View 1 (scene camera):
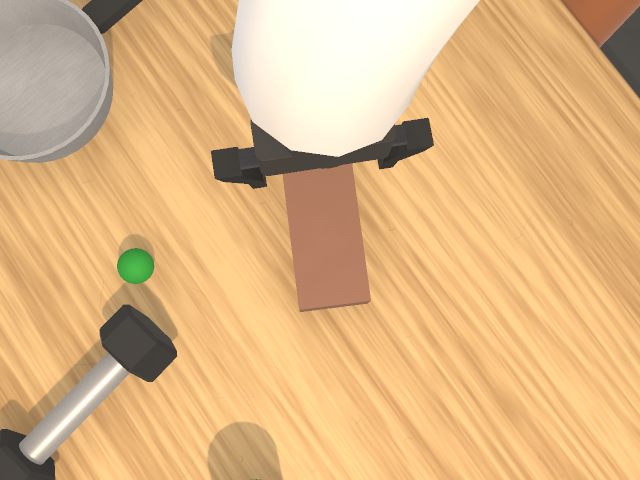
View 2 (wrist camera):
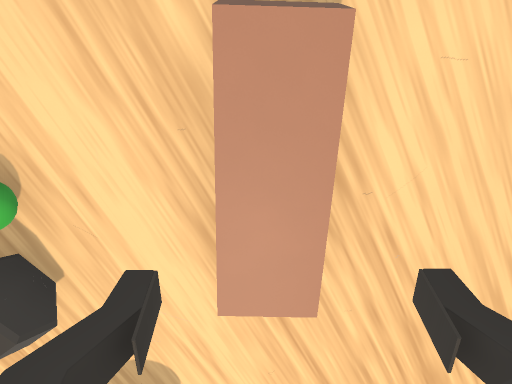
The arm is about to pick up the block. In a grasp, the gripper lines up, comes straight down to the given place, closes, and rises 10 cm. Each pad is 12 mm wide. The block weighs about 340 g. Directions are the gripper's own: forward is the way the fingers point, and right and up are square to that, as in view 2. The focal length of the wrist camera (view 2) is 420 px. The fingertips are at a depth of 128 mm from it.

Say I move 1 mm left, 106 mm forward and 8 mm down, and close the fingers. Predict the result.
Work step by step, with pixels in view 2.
Open fingertips: [199, 169] and [343, 168]
Their height above the table: 15 mm
Way in: clear.
The fingers overlap it by 26 mm from their tips.
Width at the pads: 56 mm
Once gripped, the pads press on it head-on.
Weight: about 340 g
Center of mass: [272, 172], 1 mm horizontally from the middle of where it's gripped
The pads can hold that.
Answer: It's held firmly, and lifts cleanly.
